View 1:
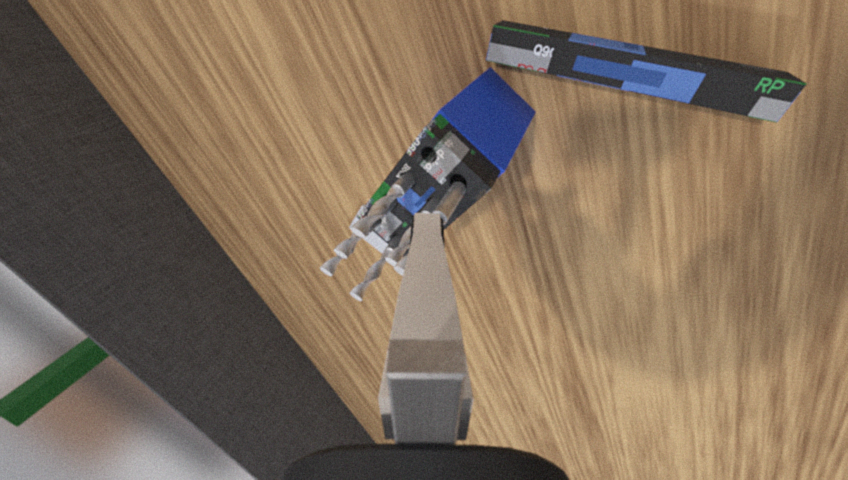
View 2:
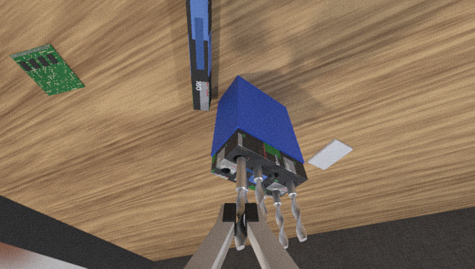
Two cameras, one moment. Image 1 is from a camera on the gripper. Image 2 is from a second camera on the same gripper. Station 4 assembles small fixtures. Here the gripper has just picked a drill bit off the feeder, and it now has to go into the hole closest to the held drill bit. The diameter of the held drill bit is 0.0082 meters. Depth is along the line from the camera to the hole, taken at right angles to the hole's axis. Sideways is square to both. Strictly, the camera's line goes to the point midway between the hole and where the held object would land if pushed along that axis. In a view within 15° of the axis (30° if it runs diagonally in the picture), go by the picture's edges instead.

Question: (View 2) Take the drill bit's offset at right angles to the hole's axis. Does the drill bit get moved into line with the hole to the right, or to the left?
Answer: left

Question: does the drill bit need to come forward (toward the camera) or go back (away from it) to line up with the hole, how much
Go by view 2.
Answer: back, 1.6 mm

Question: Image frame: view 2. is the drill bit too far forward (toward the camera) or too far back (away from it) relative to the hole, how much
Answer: too far forward, 1.6 mm
